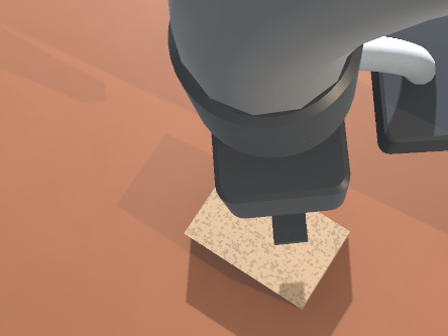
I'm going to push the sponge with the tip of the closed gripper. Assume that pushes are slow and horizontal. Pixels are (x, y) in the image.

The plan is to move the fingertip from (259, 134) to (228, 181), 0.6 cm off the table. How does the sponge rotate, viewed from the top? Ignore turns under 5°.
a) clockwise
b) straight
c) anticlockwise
c
